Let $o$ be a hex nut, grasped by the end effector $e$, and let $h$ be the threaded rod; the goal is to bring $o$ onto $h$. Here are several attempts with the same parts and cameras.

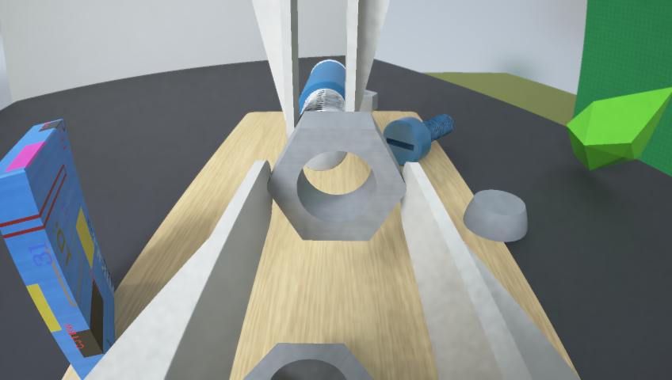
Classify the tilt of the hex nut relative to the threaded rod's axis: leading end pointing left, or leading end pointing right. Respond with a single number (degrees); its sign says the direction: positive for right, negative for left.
0.0

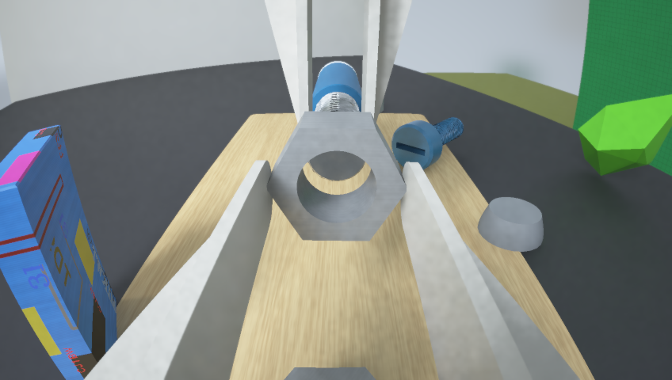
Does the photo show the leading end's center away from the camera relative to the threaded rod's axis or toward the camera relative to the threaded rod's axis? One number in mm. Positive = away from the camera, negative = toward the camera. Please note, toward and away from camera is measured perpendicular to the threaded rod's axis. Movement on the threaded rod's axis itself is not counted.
0
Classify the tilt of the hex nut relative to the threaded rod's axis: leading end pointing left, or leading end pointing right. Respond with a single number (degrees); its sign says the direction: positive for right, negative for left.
0.0

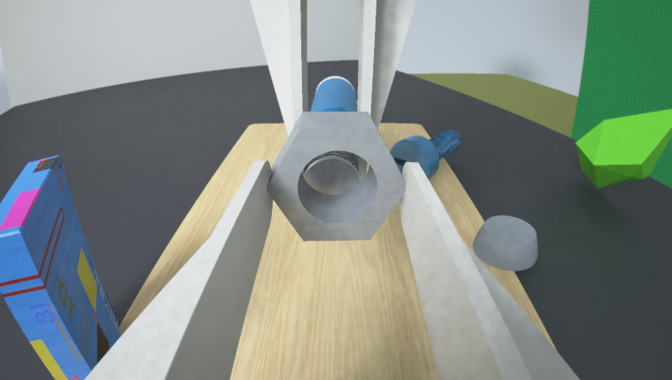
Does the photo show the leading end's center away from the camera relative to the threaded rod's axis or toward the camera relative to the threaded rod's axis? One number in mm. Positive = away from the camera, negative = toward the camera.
-12
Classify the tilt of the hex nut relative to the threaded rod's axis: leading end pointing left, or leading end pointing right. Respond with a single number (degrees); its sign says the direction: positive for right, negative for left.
-3.1
